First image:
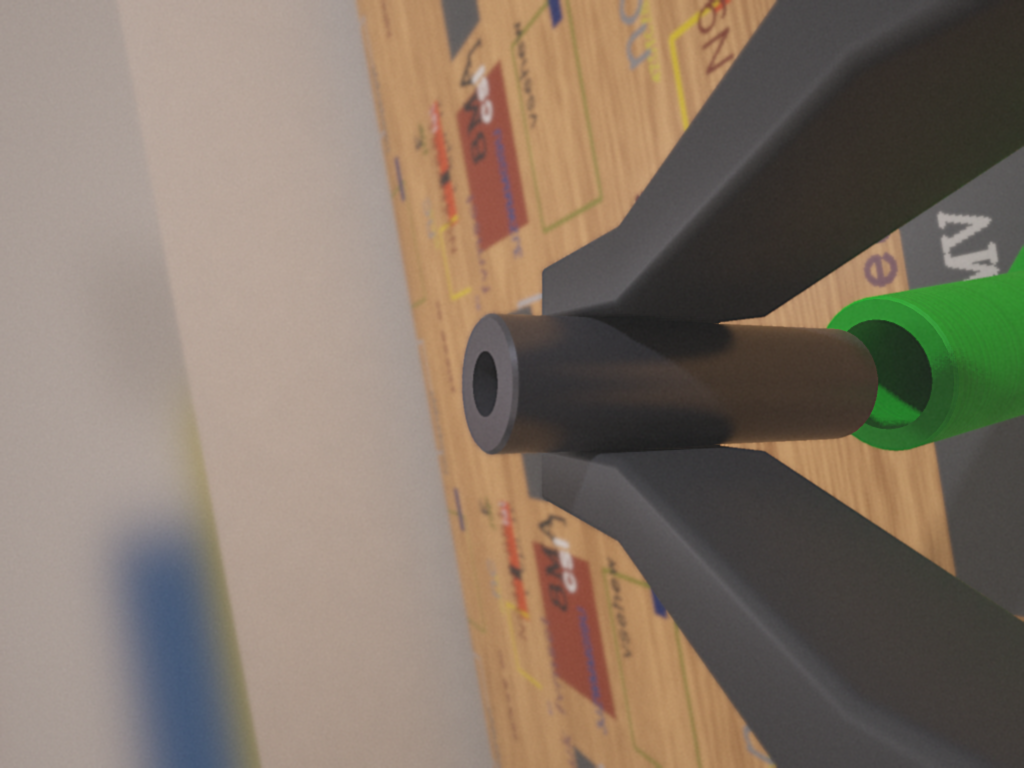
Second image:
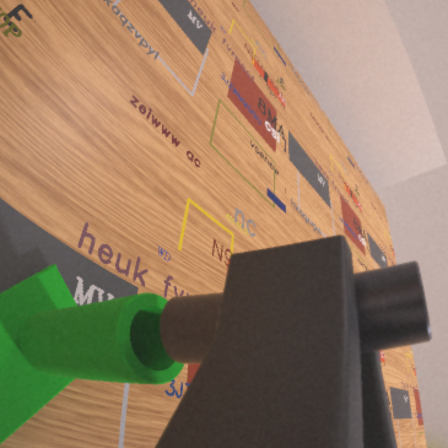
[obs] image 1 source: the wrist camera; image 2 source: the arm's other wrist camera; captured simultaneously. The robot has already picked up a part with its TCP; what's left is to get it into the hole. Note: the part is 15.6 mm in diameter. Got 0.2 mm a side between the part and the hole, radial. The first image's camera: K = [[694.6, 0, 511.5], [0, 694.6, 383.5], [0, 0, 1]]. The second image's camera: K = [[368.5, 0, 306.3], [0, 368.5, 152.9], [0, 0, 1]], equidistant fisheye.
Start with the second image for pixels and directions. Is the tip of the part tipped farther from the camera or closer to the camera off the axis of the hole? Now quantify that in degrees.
closer, 9 deg
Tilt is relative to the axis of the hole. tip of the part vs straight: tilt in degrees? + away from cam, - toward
-9°
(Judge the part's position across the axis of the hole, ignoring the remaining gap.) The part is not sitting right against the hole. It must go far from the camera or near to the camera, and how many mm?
Near to the camera, by 1 mm.
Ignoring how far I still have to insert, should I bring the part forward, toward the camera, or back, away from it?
I should bring it forward.
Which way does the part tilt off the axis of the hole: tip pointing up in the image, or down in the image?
up
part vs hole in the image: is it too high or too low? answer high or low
high
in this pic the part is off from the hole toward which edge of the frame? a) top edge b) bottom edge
a
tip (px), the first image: x=828, y=384
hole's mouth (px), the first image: x=878, y=374
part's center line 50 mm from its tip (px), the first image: x=502, y=384
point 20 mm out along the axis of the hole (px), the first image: x=774, y=399
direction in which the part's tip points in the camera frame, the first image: [0.91, 0.00, 0.42]
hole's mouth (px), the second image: x=156, y=338
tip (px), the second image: x=181, y=329
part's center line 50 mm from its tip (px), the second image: x=413, y=302
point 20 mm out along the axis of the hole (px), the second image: x=220, y=330
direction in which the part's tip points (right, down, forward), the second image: [-0.95, 0.24, 0.21]
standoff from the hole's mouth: 8 mm
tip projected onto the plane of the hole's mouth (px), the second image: x=157, y=332
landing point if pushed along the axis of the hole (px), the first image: x=869, y=374
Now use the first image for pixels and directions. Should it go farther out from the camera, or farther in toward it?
Farther in toward the camera, 1 mm.
